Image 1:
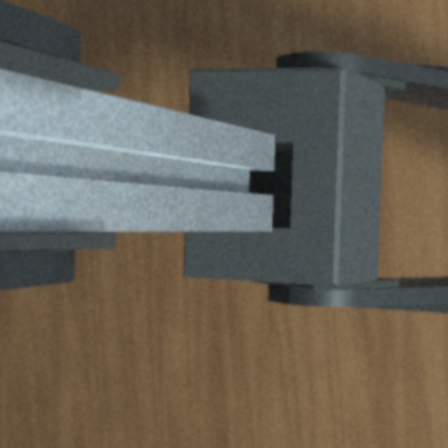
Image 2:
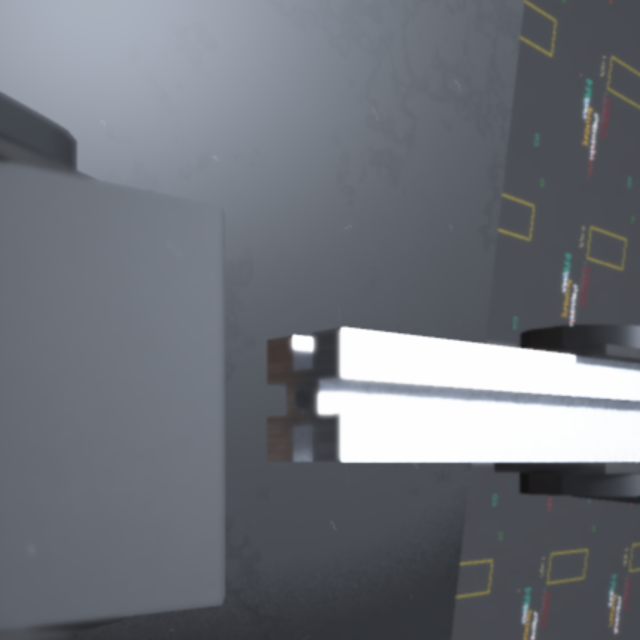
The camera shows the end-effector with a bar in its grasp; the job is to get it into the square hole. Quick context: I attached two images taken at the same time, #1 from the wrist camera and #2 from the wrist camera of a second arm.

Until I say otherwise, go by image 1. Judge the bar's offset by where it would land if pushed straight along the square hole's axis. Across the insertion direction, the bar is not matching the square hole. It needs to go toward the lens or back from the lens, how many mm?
Back from the lens, 5 mm.
